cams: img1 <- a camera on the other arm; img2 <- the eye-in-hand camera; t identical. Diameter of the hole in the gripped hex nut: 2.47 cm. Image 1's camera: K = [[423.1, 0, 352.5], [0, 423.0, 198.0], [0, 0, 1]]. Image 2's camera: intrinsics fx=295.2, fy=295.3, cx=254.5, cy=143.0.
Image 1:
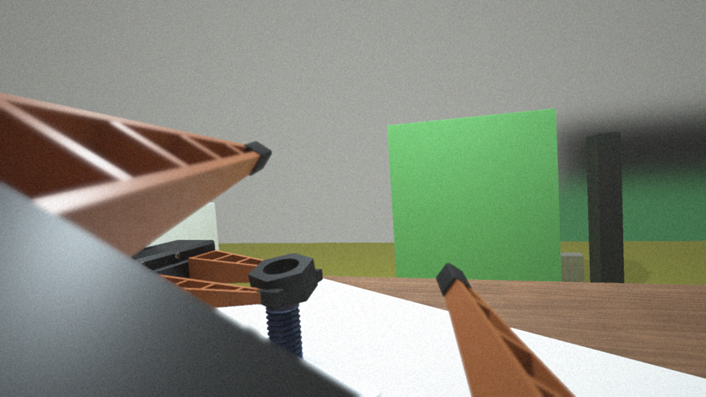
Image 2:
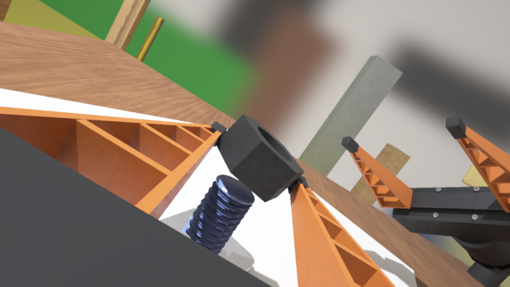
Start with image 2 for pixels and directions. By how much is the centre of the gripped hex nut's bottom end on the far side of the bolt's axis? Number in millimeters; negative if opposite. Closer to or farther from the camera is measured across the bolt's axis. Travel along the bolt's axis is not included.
4.6
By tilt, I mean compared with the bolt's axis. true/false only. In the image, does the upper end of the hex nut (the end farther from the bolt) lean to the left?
false
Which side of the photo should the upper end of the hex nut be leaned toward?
The left.
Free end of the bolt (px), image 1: (282, 305)
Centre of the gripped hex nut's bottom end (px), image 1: (286, 293)
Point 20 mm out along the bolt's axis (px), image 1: (280, 276)
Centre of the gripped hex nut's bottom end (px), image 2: (246, 171)
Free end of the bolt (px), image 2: (236, 187)
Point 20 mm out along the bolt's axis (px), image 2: (257, 155)
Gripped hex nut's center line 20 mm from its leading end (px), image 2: (274, 144)
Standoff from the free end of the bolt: 8.6 mm
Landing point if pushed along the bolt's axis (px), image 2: (238, 184)
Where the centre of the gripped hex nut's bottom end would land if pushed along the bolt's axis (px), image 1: (287, 305)
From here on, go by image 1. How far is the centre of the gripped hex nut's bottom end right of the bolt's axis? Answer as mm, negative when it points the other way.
3.7
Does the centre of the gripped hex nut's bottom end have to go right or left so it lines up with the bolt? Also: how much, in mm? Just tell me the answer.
Left, 3.7 mm
